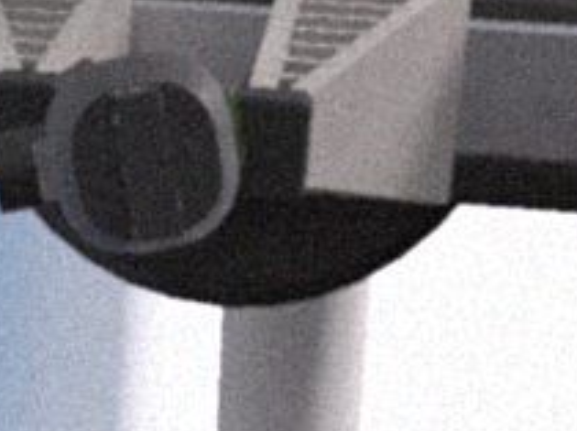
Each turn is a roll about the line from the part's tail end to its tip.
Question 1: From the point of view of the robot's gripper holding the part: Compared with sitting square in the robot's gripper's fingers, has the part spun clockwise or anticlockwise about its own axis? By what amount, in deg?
Clockwise, 15 degrees
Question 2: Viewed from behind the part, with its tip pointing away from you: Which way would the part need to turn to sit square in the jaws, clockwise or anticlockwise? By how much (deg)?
Anticlockwise, 15 degrees
